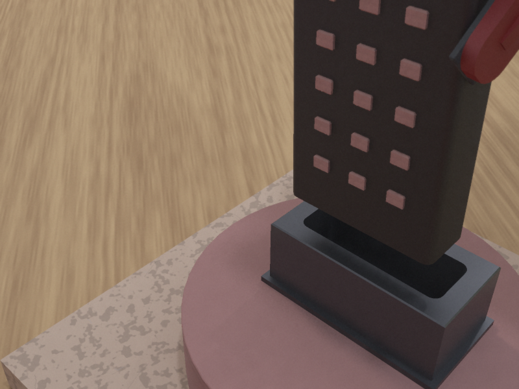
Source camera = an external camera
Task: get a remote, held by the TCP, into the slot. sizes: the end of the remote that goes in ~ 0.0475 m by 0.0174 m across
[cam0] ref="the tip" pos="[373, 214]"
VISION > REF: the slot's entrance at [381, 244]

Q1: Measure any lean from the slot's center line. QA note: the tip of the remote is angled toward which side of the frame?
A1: Right
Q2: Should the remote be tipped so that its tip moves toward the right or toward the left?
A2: Its tip should move toward the left.
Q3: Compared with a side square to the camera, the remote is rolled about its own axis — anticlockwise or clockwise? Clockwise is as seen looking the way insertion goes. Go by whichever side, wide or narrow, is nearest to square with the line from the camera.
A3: clockwise
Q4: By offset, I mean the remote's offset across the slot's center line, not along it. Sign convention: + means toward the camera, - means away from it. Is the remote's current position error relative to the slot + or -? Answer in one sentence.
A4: The error is +.
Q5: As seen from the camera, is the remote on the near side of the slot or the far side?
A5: near
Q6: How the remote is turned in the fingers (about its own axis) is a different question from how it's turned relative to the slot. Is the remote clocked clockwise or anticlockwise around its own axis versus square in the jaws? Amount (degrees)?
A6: anticlockwise, 10.7 degrees
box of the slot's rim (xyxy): [299, 196, 471, 302]
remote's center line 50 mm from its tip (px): [388, 52]
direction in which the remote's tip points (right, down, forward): [0.03, 0.79, 0.61]
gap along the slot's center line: 11.7 mm
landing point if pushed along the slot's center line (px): [368, 245]
